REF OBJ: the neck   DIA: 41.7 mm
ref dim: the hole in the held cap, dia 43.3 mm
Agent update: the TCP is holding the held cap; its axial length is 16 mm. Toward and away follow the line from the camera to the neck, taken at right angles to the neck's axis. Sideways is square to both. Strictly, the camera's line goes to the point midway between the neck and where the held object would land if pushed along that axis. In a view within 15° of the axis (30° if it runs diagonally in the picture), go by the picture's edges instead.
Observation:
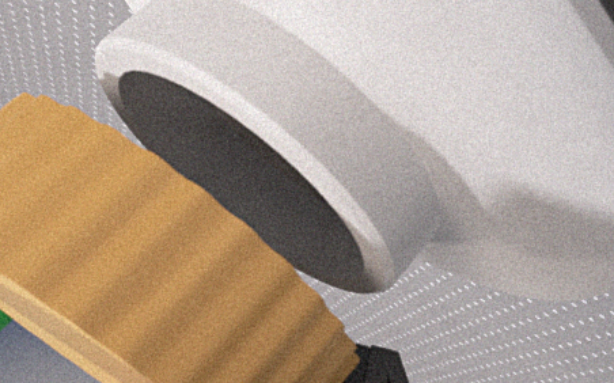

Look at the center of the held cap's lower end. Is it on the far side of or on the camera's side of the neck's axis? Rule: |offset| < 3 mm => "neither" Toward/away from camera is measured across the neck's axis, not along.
Far side
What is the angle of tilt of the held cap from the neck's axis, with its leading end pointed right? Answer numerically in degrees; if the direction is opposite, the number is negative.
0
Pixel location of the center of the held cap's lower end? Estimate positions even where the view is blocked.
(192, 245)
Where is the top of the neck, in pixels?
(243, 183)
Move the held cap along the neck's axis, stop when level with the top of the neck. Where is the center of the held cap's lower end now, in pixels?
(236, 201)
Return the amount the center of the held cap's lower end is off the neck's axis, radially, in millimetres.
8.3 mm
